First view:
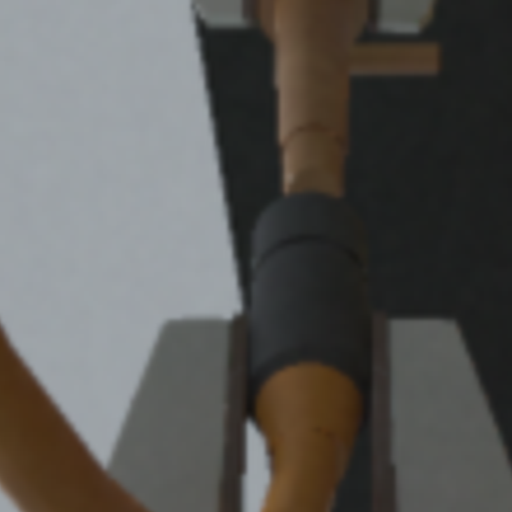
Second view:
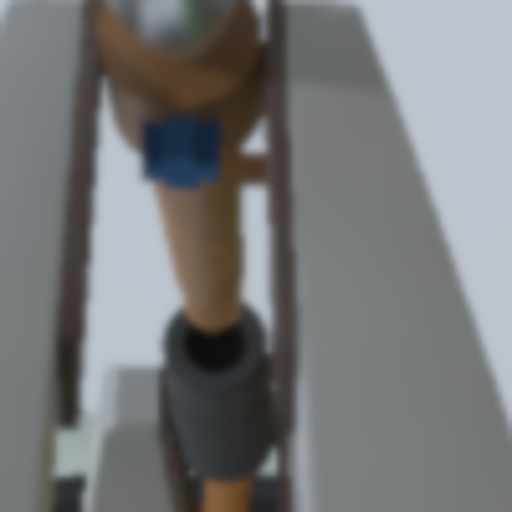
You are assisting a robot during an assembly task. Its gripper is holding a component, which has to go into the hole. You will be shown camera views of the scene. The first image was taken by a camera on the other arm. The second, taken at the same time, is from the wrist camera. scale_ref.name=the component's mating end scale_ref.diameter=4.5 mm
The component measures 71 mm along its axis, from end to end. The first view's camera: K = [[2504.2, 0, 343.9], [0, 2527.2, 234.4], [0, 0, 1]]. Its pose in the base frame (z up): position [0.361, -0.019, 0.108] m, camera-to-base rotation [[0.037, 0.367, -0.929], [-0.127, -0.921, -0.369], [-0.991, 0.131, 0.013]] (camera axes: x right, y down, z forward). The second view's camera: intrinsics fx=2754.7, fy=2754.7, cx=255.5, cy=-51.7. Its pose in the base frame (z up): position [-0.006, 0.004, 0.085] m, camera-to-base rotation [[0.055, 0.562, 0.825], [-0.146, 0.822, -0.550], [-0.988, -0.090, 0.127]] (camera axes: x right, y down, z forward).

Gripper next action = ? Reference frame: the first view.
It's lined up and straight, so guide it straight in.
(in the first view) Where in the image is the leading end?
[313, 189]
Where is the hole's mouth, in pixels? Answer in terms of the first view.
[309, 239]
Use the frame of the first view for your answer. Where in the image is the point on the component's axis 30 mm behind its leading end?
[313, 35]
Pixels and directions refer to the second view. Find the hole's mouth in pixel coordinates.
[215, 342]
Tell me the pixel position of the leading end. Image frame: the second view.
[213, 304]
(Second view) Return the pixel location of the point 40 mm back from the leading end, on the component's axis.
[184, 74]
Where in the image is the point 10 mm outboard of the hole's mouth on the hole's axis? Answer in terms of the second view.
[209, 296]
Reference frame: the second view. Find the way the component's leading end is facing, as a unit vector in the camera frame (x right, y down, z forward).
[0.03, 0.47, 0.88]
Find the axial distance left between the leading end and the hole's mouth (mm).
8 mm
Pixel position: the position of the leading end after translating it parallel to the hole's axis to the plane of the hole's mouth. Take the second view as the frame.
[218, 342]
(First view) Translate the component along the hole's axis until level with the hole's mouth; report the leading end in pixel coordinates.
[313, 239]
